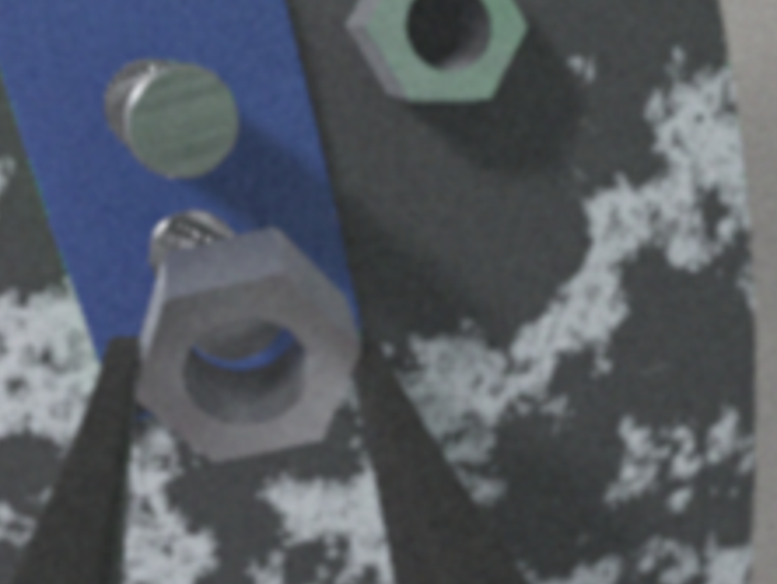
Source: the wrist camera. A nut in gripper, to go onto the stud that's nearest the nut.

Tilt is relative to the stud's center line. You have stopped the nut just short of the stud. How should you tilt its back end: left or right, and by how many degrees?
Right, 10°

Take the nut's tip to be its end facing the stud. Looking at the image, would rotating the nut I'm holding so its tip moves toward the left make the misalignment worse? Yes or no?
No

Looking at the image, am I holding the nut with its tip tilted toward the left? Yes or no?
No

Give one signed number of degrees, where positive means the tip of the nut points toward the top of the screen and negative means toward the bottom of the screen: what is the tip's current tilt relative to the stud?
12

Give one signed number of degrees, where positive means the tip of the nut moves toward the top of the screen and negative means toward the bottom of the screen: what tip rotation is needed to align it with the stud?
-12
